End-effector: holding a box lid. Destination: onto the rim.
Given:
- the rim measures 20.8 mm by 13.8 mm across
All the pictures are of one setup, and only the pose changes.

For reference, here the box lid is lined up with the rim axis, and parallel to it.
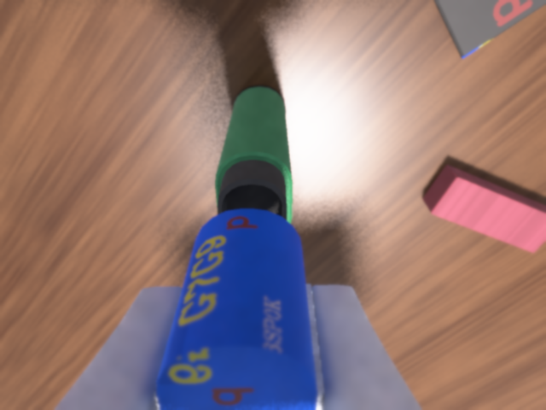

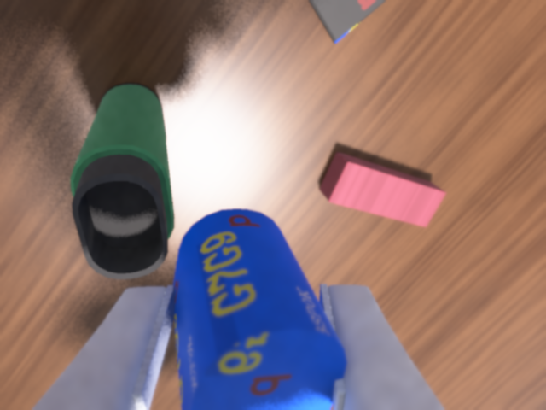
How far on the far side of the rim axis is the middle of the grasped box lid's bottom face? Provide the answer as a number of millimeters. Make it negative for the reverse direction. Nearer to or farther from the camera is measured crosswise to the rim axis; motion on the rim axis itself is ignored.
6.4
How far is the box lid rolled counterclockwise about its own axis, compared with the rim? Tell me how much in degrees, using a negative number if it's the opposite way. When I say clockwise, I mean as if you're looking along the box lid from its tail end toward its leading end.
-14
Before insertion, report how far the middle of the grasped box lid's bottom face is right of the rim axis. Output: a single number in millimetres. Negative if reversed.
16.7
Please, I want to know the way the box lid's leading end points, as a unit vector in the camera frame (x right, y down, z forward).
[-0.28, -0.46, 0.84]

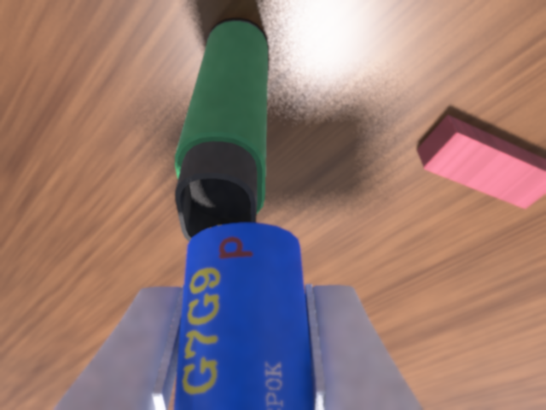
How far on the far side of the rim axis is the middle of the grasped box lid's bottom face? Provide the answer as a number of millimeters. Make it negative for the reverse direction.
1.2
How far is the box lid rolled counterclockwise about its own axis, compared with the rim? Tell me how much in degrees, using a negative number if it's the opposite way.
3
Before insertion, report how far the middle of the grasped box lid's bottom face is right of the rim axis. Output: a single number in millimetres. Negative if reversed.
5.8
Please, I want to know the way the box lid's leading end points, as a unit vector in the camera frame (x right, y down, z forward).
[-0.05, -0.83, 0.56]

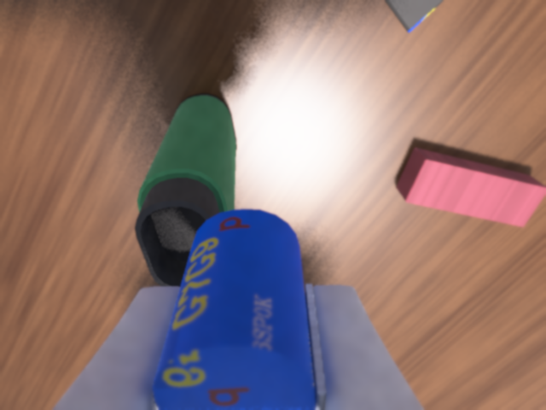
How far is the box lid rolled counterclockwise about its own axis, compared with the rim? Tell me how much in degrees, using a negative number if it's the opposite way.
-2
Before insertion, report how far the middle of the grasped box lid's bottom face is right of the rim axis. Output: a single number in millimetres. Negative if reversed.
12.3
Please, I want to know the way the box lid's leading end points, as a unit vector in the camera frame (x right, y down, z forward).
[-0.01, -0.51, 0.86]

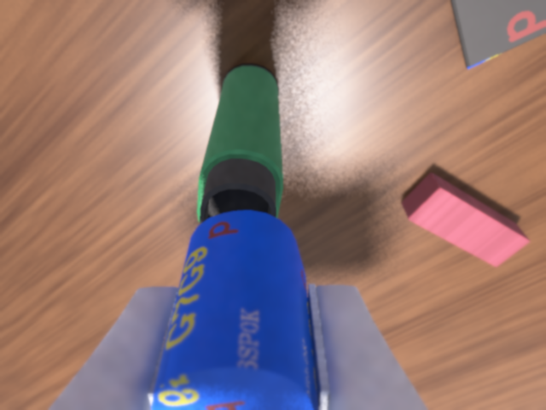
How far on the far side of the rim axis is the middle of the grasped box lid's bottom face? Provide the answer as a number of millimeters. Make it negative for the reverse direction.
1.0
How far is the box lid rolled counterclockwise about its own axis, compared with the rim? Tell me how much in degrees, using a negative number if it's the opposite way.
22
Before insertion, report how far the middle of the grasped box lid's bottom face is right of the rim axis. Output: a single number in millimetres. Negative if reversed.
2.9
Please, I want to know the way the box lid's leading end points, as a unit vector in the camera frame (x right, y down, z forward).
[-0.02, -0.58, 0.81]

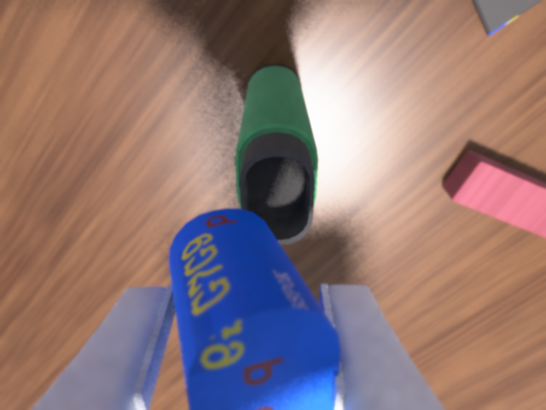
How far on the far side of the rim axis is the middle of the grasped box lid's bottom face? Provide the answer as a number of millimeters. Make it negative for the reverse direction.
8.5
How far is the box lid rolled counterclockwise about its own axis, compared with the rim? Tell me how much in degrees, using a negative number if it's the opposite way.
0
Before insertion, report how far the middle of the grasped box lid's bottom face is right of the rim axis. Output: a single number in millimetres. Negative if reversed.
-8.6
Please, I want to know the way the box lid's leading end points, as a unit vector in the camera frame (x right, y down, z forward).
[-0.31, -0.38, 0.87]

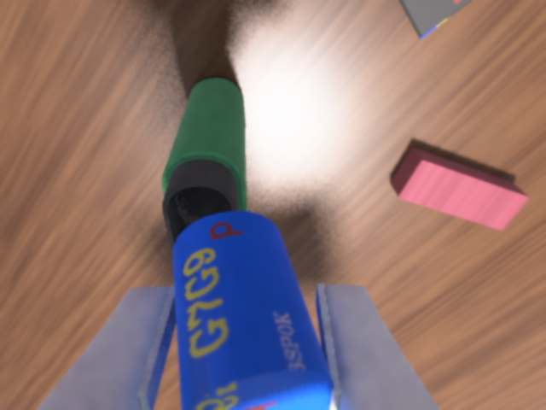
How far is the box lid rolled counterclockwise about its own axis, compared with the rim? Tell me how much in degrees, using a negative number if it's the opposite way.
-2
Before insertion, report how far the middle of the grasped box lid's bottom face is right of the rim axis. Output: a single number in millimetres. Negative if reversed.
5.6
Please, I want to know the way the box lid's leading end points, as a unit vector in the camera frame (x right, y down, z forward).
[-0.24, -0.61, 0.75]

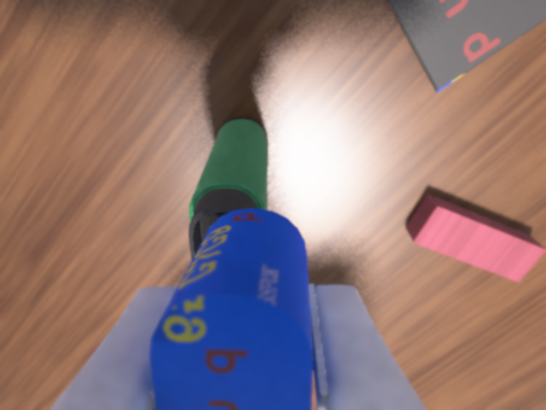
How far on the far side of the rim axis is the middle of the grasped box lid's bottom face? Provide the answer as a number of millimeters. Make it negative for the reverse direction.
-4.2
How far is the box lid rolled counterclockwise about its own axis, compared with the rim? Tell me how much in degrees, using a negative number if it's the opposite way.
0
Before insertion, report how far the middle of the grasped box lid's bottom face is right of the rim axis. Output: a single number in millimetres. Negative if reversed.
6.4
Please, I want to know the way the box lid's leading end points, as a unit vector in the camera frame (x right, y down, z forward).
[0.05, -0.31, 0.95]
